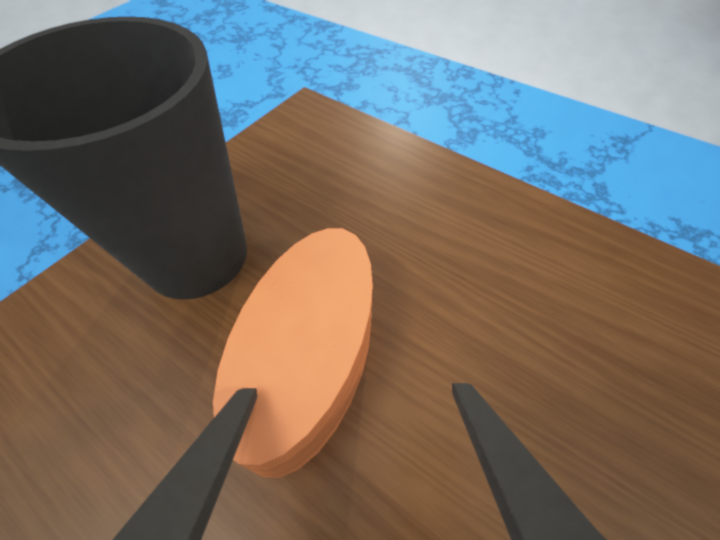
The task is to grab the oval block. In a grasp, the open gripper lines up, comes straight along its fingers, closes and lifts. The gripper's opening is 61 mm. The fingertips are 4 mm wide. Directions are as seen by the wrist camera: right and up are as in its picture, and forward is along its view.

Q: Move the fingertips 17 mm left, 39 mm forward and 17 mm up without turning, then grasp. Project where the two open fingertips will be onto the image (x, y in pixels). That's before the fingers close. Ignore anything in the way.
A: (241, 321) and (389, 318)

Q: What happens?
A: It's held firmly, and lifts cleanly.

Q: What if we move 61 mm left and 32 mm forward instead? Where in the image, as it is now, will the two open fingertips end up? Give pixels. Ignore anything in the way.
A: (123, 367) and (278, 363)

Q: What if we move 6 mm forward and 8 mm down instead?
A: (261, 411) and (447, 407)

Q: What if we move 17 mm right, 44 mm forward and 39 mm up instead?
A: (324, 268) and (467, 264)

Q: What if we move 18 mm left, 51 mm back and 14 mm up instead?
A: (82, 405) and (420, 397)

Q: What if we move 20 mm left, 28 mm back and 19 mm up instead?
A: (142, 350) and (396, 344)

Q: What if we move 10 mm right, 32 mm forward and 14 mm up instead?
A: (303, 332) and (457, 328)
